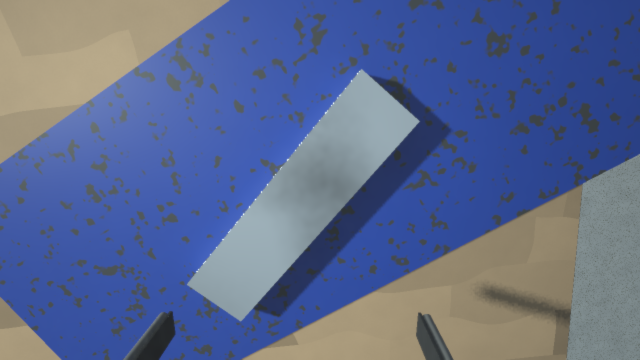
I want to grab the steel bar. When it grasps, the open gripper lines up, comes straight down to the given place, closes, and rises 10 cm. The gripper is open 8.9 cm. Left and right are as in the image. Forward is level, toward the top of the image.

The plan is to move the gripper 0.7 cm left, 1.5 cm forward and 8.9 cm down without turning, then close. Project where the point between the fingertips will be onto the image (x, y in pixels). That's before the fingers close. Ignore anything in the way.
(295, 205)

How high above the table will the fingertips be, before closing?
0.8 cm

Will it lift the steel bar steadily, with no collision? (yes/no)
no
